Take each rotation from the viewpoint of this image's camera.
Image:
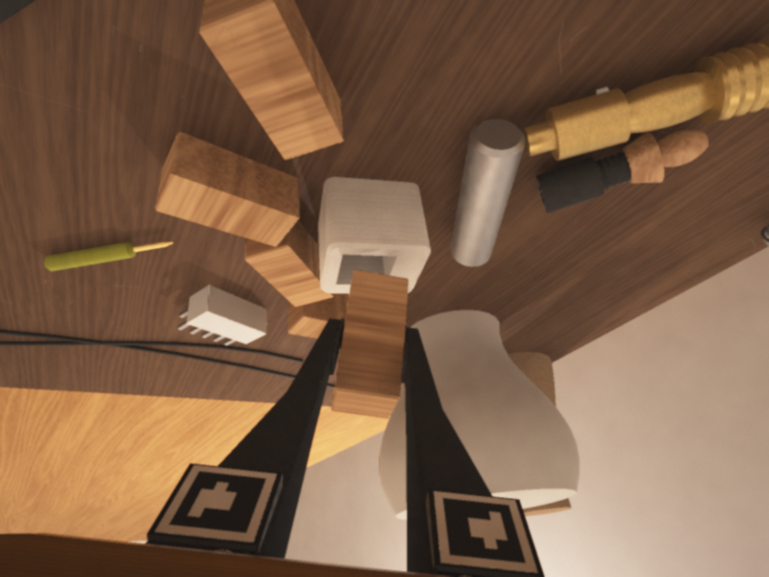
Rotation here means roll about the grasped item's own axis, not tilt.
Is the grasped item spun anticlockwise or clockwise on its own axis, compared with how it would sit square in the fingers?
Clockwise
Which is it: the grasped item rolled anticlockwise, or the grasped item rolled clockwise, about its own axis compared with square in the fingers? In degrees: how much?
4.7 degrees clockwise
